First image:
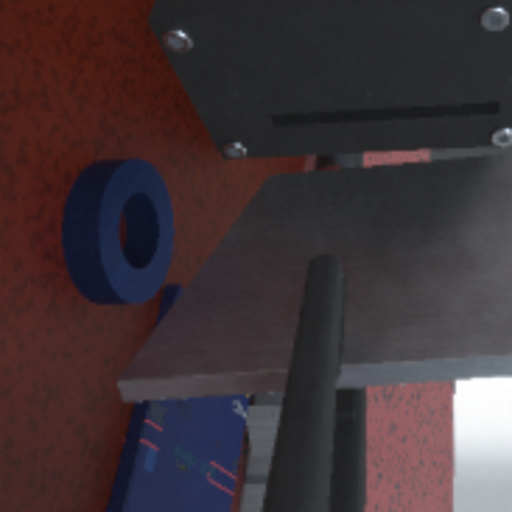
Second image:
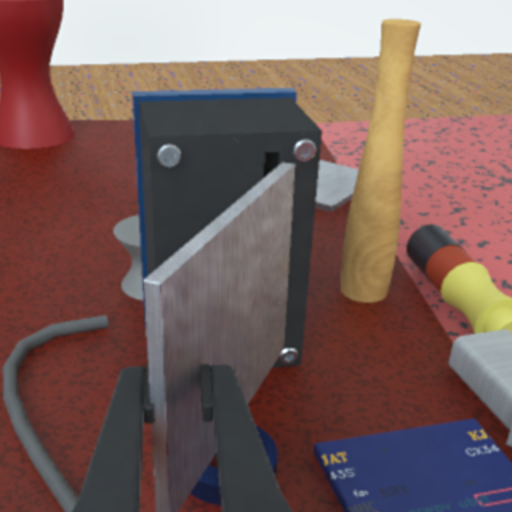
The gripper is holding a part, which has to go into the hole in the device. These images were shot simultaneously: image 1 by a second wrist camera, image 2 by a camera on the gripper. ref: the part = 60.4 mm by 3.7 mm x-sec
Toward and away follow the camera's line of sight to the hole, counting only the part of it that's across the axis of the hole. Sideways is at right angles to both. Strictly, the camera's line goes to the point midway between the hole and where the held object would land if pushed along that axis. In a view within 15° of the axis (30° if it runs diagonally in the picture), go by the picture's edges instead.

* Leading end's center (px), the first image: [389, 170]
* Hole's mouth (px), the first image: [382, 115]
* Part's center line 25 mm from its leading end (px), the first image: [377, 210]
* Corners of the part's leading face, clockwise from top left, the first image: [269, 174], [509, 153], [510, 167], [272, 188]
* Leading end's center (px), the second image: [283, 261]
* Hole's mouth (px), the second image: [267, 245]
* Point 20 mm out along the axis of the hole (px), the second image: [282, 273]
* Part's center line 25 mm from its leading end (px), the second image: [255, 295]
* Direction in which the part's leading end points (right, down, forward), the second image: [0.36, -0.47, 0.81]
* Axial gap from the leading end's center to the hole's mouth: 18.4 mm
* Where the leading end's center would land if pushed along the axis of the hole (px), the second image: [269, 236]
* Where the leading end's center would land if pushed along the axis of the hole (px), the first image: [394, 116]
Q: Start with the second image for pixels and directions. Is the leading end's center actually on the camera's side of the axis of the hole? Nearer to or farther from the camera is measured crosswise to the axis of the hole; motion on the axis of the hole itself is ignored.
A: Yes
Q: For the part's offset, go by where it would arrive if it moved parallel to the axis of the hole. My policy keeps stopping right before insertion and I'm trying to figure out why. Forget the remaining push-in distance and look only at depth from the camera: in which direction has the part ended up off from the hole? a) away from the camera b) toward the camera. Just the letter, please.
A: b
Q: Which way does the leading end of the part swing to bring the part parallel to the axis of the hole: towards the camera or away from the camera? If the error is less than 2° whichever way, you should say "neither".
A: Towards
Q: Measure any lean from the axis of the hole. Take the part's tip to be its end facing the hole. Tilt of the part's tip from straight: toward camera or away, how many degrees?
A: Away, 19°
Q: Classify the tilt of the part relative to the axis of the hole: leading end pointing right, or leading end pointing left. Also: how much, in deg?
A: 26° right
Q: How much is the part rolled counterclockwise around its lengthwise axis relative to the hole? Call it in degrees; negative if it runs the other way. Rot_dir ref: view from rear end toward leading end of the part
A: 1
